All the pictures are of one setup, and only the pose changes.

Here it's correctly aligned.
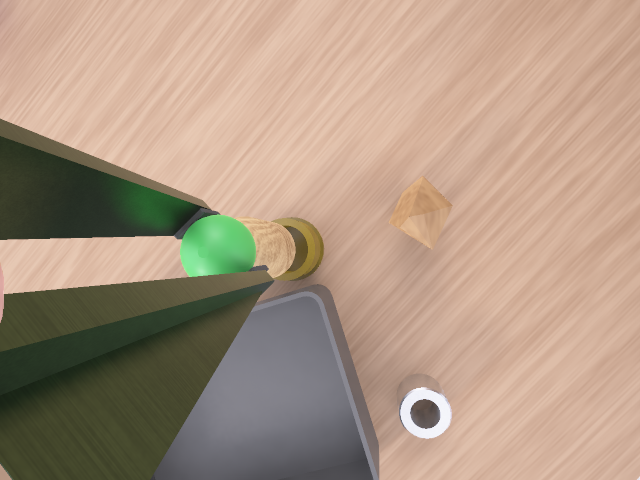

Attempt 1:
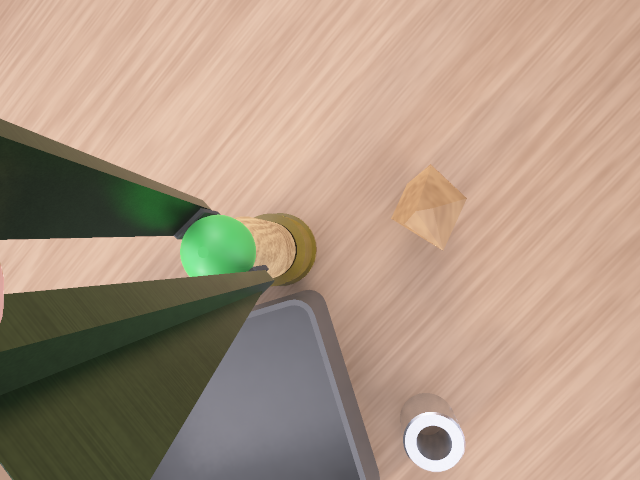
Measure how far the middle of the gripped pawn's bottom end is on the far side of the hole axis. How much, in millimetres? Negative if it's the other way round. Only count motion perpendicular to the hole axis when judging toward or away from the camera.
0.1
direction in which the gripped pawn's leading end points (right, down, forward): [0.15, 0.00, 0.99]

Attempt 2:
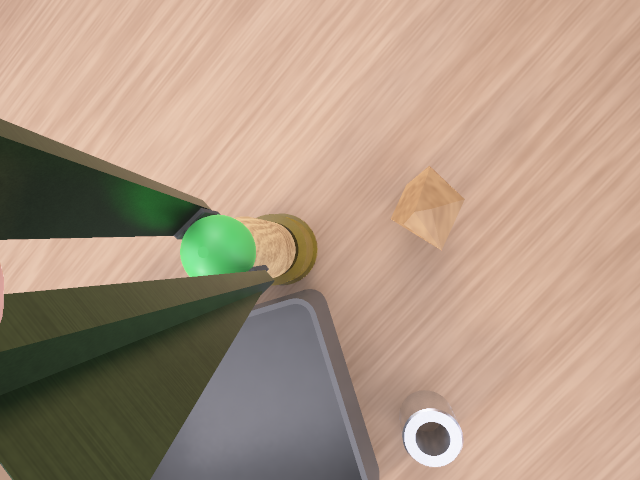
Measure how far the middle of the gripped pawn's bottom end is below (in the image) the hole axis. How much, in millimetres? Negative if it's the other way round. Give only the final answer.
0.0
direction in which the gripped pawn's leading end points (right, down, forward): [0.15, 0.00, 0.99]

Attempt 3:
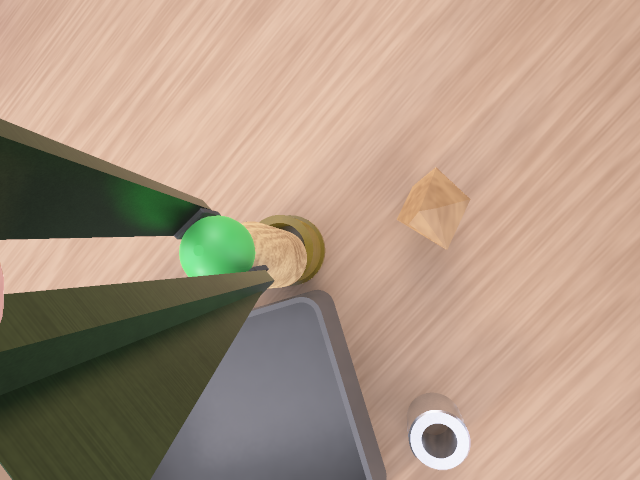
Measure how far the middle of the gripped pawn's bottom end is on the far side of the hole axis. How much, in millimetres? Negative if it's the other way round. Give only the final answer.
-3.6
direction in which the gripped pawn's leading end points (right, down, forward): [0.25, 0.06, 0.97]

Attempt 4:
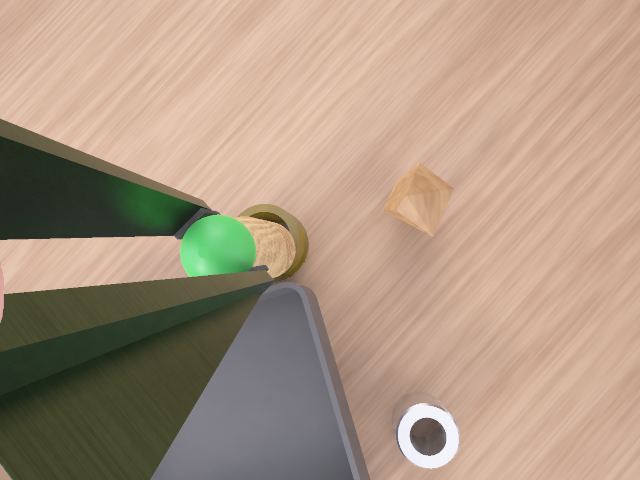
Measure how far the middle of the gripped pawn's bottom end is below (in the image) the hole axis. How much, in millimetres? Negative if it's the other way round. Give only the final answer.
6.1
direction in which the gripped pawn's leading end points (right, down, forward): [0.15, 0.00, 0.99]

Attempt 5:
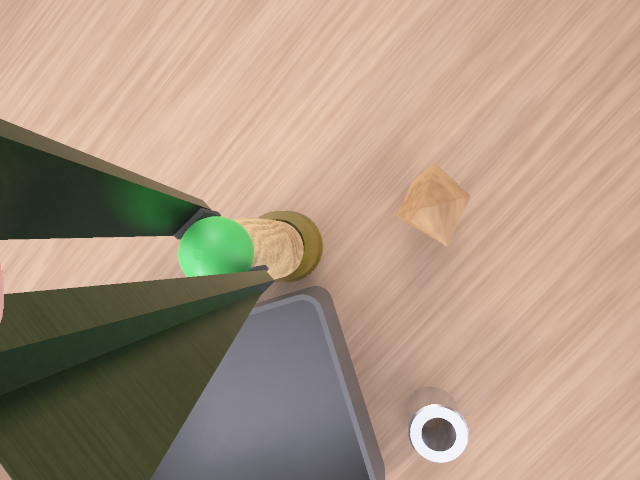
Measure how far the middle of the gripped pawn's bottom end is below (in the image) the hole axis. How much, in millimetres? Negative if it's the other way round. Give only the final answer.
1.4
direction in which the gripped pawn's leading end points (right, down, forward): [0.22, -0.01, 0.97]
